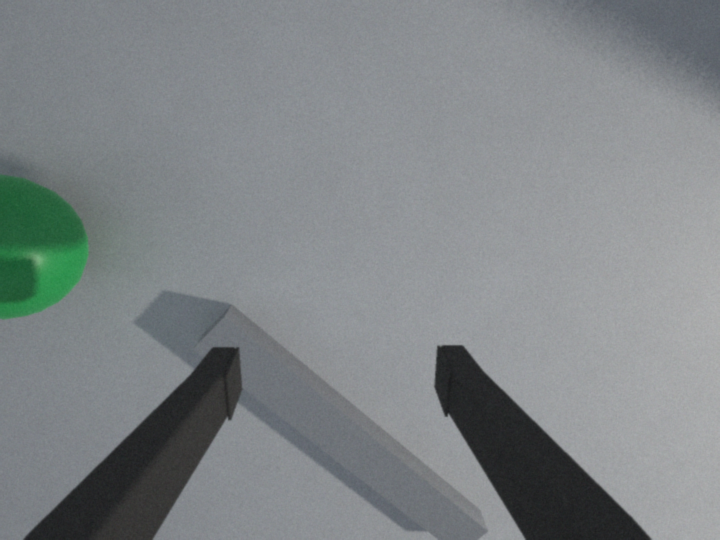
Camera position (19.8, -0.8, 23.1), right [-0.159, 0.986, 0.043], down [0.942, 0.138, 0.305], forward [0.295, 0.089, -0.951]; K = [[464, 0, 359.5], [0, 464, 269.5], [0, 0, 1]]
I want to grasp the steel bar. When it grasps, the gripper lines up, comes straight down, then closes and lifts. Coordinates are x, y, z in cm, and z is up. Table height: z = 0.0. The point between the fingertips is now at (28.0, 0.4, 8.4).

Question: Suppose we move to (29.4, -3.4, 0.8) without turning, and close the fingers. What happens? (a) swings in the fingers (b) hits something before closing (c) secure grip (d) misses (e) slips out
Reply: e

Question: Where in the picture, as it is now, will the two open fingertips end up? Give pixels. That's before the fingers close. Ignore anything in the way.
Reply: (194, 308) and (330, 307)

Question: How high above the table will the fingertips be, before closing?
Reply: 0.8 cm
